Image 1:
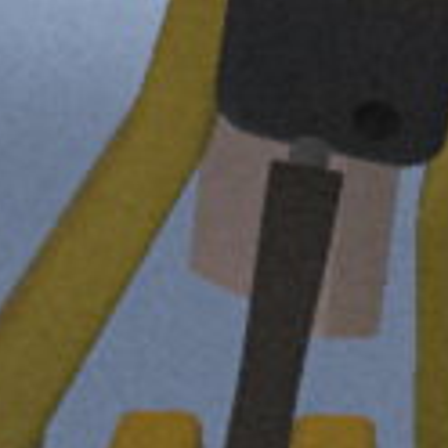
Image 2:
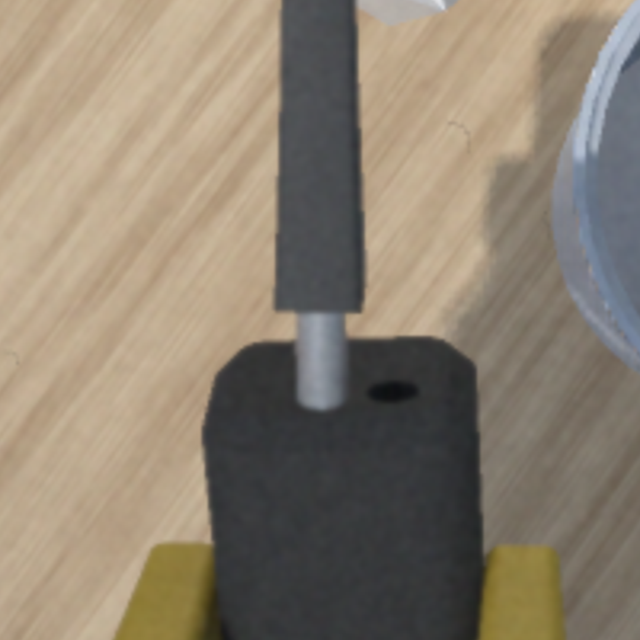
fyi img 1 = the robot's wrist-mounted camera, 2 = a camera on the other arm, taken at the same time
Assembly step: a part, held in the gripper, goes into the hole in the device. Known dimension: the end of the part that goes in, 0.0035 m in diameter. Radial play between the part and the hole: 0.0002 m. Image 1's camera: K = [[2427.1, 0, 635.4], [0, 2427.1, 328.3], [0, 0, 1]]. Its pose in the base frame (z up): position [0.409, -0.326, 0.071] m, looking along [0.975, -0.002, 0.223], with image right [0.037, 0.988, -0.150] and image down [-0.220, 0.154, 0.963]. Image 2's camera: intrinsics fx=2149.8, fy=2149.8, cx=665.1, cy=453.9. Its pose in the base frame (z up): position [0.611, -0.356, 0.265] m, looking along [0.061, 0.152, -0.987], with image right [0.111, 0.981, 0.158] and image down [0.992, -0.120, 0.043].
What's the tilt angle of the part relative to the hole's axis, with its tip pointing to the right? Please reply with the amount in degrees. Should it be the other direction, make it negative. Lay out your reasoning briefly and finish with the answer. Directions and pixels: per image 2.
Tip at (321, 399)
20 mm back along its center line: (320, 133)
If it were straight, that would be at (302, 134)
The difference has a component of 18.0 px to the right
At about 14.73 px/mm, that's 18.0 / 14.73 = 1.2 mm
Its back end leans asin(1.2 / 20) = 3° that way, so its tip points to the left
Answer: -3
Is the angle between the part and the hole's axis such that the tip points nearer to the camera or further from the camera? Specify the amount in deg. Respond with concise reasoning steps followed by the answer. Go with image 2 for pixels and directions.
Tip at (321, 399)
20 mm back along its center line: (320, 133)
If it were straight, that would be at (302, 134)
The difference has a component of 0.7 px further from the camera
At about 4.35 px/mm, that's 0.7 / 4.35 = 0.2 mm
Its back end leans asin(0.2 / 20) = 1° that way, so its tip points nearer to the camera
Answer: 1° nearer
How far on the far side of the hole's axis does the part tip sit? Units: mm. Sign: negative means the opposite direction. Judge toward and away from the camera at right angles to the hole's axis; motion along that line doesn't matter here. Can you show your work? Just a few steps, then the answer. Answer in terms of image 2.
Image 2: tip at (321, 399), hole at (393, 391)
Image 1: tip at (310, 152), hole at (376, 121)
Let g be the gap along the axis, d the offset away from image 2's camera, and s the offset to the right in image 2
s ≈ -5.2 mm
In image 2 it looks -0.3 mm out along the axis: 0.91 g + 0.41 d + 0.01 s = -0.3
In image 1 it looks 4.0 mm out along the axis: 0.53 g - 0.84 d - 0.1 s = 4.0
Solving: g = 1.2 mm, d = -3.4 mm
Answer: -3.4
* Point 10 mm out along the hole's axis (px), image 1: (360, 184)
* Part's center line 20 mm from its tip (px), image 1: (286, 286)
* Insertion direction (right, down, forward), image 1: [0.05, -0.59, 0.81]
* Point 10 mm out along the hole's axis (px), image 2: (385, 266)
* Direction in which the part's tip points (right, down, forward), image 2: [-0.06, 0.91, 0.42]
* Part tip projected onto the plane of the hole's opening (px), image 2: (323, 414)
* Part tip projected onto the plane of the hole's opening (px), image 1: (312, 144)
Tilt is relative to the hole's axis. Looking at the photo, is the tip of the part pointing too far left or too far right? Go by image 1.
It's pointing too far left.
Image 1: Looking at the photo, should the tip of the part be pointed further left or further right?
It should be pointed further right.
